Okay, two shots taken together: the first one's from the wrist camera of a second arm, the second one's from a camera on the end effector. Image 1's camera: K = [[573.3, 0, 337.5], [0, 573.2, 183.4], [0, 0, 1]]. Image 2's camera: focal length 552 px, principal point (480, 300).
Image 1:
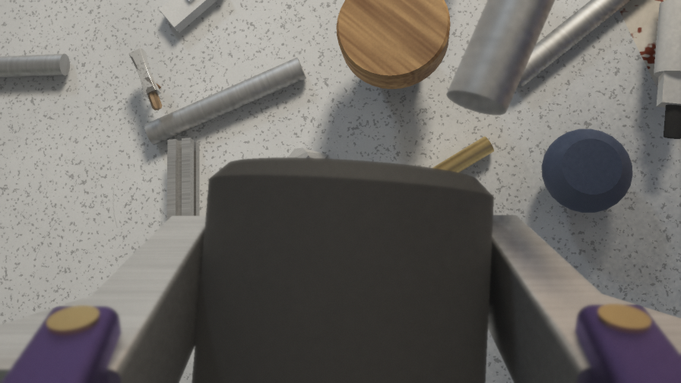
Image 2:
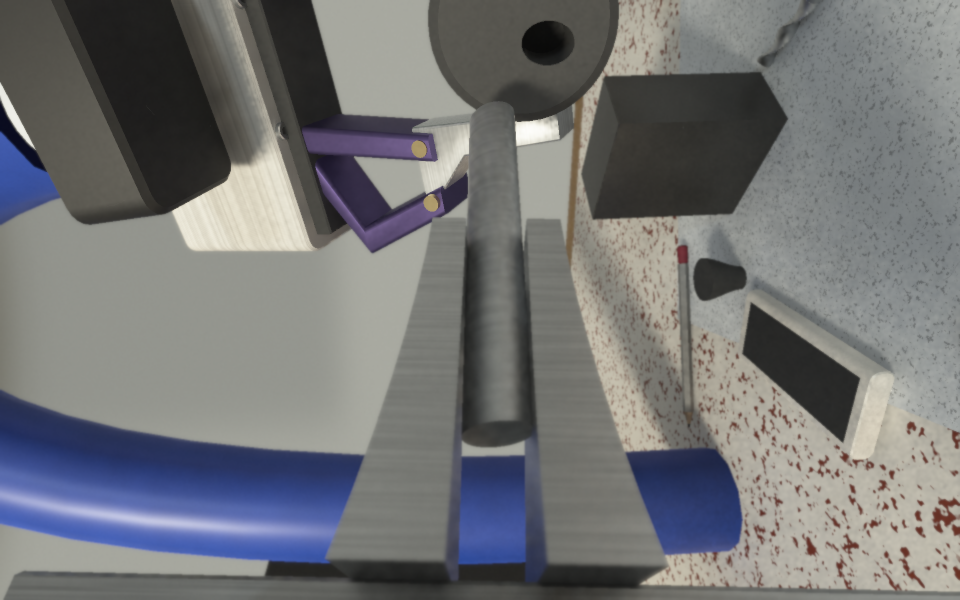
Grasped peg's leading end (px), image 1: (475, 103)
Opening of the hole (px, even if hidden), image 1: (378, 179)
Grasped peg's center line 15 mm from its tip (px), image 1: (520, 1)
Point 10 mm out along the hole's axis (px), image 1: (382, 116)
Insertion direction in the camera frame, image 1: [-0.07, 0.99, -0.08]
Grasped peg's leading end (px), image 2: (491, 118)
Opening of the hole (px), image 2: (548, 43)
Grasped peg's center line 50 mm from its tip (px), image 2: (495, 302)
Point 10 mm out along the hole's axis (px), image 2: (552, 49)
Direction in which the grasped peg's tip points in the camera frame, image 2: [0.00, -0.78, 0.63]
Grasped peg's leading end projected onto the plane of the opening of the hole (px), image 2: (492, 108)
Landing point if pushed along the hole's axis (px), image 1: (471, 176)

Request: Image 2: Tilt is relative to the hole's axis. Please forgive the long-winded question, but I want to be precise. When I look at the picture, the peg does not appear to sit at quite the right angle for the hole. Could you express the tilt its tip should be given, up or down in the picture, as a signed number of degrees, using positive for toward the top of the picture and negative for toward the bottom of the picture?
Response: -20°

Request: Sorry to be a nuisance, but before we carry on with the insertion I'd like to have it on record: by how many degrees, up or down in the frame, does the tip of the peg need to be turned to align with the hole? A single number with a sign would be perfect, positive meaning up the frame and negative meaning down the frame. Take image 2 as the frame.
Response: -20°

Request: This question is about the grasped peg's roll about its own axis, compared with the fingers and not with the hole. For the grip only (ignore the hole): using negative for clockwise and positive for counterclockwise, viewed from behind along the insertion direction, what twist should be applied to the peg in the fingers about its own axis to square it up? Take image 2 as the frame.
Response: -30°

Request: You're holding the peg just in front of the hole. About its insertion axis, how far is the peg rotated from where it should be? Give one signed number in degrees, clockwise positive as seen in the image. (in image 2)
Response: -30°

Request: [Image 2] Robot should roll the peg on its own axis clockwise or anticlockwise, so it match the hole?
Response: clockwise

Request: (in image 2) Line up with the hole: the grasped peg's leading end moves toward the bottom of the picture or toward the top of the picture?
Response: Up

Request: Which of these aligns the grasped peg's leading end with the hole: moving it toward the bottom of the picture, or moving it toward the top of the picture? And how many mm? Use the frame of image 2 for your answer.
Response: Up, 13.6 mm

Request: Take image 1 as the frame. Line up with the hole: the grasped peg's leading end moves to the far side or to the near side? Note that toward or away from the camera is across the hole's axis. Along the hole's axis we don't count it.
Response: Far side

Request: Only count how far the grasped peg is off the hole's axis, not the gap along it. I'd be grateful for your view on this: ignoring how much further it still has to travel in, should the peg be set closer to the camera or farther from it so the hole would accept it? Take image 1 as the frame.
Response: farther
